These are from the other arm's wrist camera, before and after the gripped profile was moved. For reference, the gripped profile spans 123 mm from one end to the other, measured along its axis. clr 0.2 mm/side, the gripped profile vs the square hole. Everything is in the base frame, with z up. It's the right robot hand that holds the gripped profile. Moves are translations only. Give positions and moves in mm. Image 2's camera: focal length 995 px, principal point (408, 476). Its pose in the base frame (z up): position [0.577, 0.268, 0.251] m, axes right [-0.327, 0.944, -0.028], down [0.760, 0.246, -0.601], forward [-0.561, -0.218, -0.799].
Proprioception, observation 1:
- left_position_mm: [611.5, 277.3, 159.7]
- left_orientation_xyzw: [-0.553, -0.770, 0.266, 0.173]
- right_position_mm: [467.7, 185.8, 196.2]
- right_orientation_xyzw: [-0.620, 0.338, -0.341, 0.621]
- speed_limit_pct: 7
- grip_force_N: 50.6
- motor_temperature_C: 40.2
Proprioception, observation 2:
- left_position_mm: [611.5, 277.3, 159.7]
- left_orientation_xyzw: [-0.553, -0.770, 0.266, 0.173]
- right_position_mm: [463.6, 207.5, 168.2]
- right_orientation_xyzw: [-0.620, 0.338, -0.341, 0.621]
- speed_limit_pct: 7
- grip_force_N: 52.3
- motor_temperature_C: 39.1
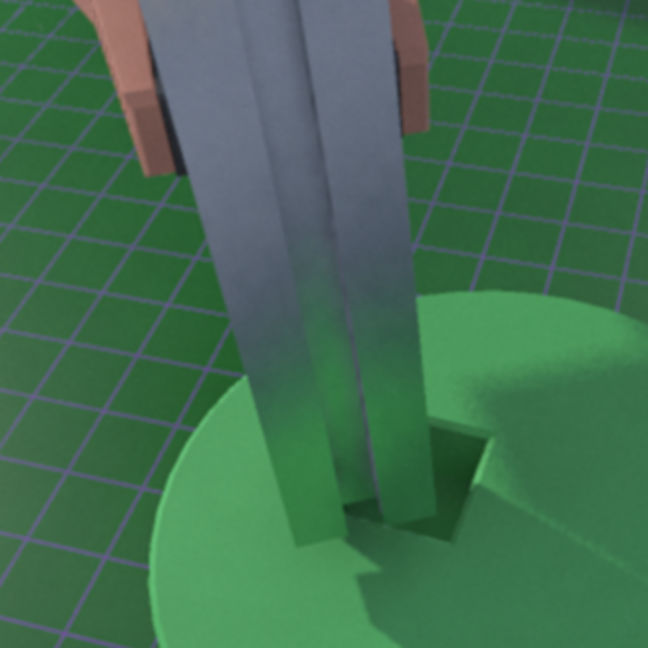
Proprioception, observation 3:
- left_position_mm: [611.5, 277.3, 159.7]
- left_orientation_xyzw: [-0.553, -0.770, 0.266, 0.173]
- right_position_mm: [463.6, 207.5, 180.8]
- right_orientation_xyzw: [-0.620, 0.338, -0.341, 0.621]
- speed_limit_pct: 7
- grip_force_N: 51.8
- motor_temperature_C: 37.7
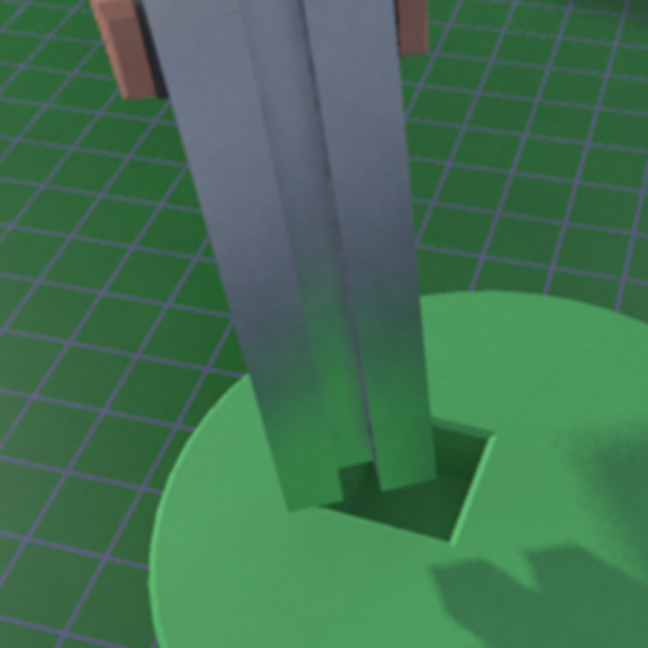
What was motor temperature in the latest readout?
37.7 C
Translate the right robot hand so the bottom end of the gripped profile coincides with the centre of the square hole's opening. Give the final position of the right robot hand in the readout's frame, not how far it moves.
[451.5, 215.4, 159.6]
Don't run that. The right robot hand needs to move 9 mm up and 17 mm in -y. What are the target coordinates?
[463.6, 190.5, 189.8]
